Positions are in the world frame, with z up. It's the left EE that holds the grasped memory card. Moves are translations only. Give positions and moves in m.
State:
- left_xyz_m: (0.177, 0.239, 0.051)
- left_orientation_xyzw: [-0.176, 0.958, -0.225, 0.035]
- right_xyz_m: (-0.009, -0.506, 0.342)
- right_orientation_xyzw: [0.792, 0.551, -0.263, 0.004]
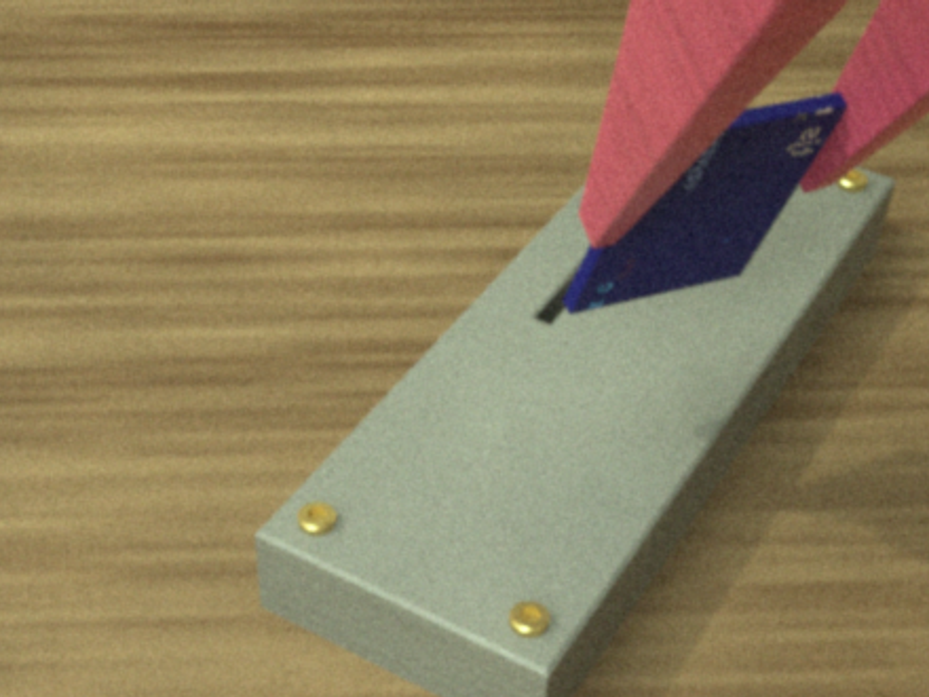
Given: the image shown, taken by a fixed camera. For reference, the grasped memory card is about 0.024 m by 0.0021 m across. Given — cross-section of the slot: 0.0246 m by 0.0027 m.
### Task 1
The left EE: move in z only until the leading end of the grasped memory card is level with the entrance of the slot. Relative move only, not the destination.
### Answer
(0.000, 0.000, -0.021)
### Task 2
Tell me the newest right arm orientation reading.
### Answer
[0.792, 0.551, -0.263, 0.004]
